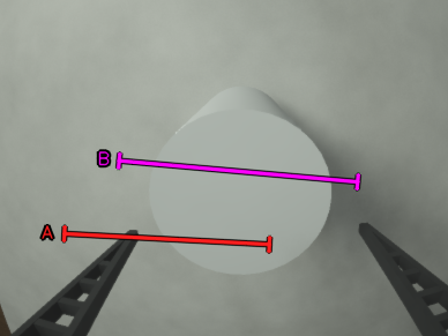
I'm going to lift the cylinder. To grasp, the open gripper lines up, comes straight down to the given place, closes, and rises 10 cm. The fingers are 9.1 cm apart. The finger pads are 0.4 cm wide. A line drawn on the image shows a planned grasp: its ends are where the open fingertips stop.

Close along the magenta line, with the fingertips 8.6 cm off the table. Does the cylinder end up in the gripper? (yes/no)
yes
